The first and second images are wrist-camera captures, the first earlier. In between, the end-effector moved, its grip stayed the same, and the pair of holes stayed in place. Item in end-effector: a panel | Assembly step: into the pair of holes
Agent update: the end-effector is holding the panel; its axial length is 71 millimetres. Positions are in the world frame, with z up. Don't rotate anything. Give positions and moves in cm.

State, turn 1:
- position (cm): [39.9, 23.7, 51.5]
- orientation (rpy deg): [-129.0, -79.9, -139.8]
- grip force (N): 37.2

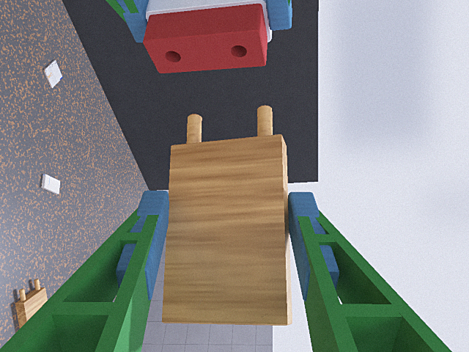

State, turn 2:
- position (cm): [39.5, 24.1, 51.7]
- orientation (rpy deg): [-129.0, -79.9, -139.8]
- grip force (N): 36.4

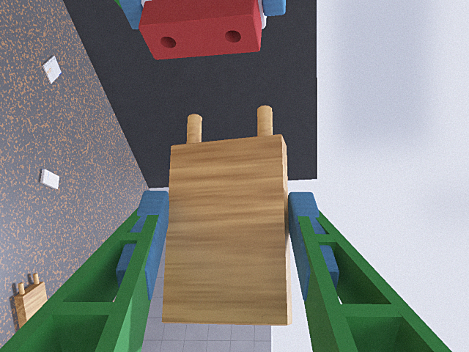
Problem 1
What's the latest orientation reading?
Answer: [-129.0, -79.9, -139.8]
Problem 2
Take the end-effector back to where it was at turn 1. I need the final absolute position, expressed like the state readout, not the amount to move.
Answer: [39.9, 23.7, 51.5]
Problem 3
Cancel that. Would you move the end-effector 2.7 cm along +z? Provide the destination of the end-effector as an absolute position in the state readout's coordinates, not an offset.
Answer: [39.5, 24.1, 54.4]
